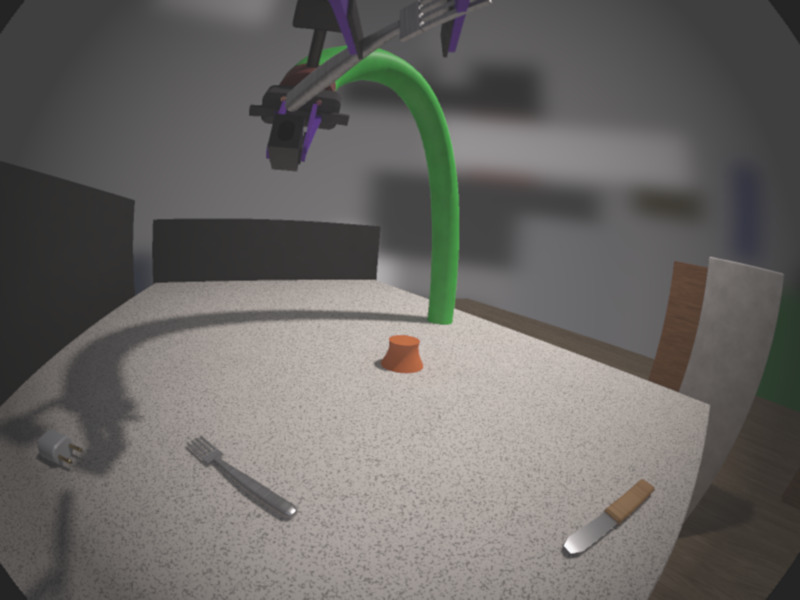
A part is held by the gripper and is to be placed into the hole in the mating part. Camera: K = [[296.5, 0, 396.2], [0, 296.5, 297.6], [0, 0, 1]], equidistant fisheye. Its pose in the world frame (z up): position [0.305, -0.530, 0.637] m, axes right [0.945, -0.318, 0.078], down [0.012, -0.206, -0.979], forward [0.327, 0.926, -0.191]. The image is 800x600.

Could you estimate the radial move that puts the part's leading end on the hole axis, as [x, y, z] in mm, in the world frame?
[-0.7, -1.1, -7.2]
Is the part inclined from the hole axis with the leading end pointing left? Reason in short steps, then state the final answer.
Leading end at (289, 104)
50 mm back along its center line: (338, 65)
If it were straight, that would be at (291, 49)
The difference has a component of 48.6 px right
At about 2.14 px/mm, that's 48.6 / 2.14 = 22.7 mm
Its back end leans asin(22.7 / 50) = 27° that way, so its leading end points left
Answer: yes
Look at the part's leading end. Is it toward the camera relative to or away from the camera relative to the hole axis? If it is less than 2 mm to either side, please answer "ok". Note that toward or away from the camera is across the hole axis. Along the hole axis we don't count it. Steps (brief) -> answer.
Leading end at (289, 104), hole at (286, 130)
Gap along the axis ≈ 21.4 mm
Pushed straight in, it lands at (288, 121)
Its miss has a component of 8.9 px away from the camera
Scale that way ≈ 1.26 px/mm
Offset = 8.9 / 1.26 = 7.1 mm
Answer: away
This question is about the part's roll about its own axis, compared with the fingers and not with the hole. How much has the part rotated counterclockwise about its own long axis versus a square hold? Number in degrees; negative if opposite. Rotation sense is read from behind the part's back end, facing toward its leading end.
-2
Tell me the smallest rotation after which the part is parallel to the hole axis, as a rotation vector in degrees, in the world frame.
[-3, -4, -28]
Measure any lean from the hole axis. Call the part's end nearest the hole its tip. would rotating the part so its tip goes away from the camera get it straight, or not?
no
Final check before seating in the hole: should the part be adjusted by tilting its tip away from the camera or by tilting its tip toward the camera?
It should be adjusted by tilting its tip 7° toward the camera.
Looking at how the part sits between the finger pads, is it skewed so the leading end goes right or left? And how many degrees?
left, 49°
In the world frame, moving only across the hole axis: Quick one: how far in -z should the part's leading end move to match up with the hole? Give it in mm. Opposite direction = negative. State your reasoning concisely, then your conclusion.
Move right ≈ -1.8 mm, along [0.99, 0.02, 0.15]
Move away from the camera ≈ -7.1 mm, along [-0.15, 0.15, 0.98]
z: -1.8 × 0.15 + -7.1 × 0.98 = -7.2 mm
Answer: 7.2
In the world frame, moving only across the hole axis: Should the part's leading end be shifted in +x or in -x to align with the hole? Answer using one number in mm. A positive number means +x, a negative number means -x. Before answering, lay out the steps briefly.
Move right ≈ -1.8 mm, along [0.99, 0.02, 0.15]
Move away from the camera ≈ -7.1 mm, along [-0.15, 0.15, 0.98]
x: -1.8 × 0.99 + -7.1 × -0.15 = -0.7 mm
Answer: -0.7
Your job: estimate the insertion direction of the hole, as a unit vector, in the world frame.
[0.00, 0.99, -0.15]
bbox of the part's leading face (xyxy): [285, 98, 293, 110]
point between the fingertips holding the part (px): (402, 46)
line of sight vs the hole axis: 29°
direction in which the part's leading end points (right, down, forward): [-0.73, -0.10, 0.68]
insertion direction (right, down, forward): [-0.33, -0.06, 0.94]
